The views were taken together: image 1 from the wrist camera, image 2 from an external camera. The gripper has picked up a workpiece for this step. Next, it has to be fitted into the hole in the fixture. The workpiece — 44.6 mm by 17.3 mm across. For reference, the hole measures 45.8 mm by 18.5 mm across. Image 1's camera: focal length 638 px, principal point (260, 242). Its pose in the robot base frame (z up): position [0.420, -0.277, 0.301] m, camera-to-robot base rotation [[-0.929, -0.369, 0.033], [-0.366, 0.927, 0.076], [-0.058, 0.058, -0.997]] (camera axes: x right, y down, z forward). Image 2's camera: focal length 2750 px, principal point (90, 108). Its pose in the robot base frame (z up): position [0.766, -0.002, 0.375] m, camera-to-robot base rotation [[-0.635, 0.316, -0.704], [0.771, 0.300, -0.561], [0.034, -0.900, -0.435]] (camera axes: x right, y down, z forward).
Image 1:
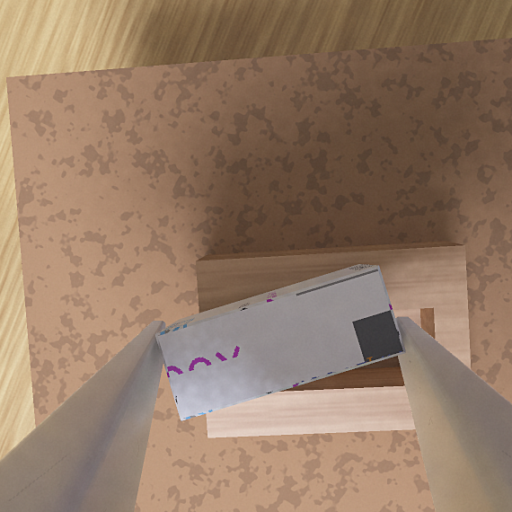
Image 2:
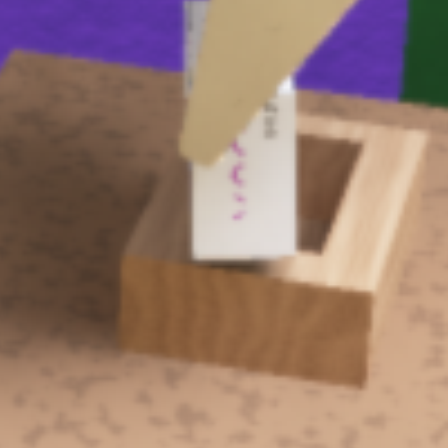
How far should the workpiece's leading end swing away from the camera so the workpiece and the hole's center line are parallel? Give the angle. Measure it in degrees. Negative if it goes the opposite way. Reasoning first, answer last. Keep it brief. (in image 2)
If it were straight, the workpiece would be seen about 62° from end-on
It's seen about 65° from end-on
Its tail end leans 65 - 62 = 3° away from the camera, so its leading end points towards the camera
Answer: 3
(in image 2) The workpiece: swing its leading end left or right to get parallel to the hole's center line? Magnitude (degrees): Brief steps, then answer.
Leading end at (240, 204)
10 mm back along its center line: (239, 152)
If it were straight, that would be at (243, 154)
The difference has a component of 4.3 px left
At about 5.74 px/mm, that's 4.3 / 5.74 = 0.7 mm
Its tail end leans asin(0.7 / 10) = 4° that way, so its leading end points right
Answer: 4° left
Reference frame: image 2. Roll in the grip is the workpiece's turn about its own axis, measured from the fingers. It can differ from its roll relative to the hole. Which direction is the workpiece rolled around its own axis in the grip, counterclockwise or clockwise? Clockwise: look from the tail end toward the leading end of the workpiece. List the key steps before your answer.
Across its leading end, its midline runs from (194, 206) to (286, 203)
Square in the fingers, that would run from (195, 200) to (285, 208)
So it's rolled about 16° counterclockwise
Answer: Counterclockwise
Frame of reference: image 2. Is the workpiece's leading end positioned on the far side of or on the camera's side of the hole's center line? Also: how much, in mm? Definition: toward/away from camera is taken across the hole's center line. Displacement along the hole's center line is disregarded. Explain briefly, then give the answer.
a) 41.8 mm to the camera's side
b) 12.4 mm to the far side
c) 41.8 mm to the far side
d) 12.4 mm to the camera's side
Image 2: leading end at (240, 204), hole at (293, 189)
Image 1: leading end at (279, 326), hole at (338, 351)
Let g be the gap along the axis, d the offset away from image 2's camera, and s the offset to the right in image 2
s ≈ -9.3 mm
In image 2 it looks -3.5 mm out along the axis: 0.89 g + 0.46 d = -3.5
In image 1 it looks -11.9 mm across the axis (right is positive): 1.0 d - 0.05 s = -11.9
Solving: g = 2.5 mm, d = -12.4 mm
Answer: d
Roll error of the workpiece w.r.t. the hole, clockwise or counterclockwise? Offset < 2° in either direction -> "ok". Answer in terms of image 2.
Counterclockwise
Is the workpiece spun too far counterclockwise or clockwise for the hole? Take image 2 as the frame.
Counterclockwise
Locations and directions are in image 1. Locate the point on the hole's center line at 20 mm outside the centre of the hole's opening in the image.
(345, 372)
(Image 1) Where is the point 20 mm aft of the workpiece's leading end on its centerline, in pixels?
(279, 336)
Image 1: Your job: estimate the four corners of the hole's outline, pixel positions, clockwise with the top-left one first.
(241, 317), (433, 307), (437, 384), (246, 393)
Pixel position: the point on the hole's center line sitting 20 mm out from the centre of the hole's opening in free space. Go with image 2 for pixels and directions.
(300, 88)
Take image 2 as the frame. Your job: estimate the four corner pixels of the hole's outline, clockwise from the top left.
(267, 128), (364, 142), (321, 255), (216, 239)
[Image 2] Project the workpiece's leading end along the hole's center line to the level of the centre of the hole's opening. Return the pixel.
(239, 217)
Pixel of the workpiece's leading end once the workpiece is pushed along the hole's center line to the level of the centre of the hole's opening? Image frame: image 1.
(279, 324)
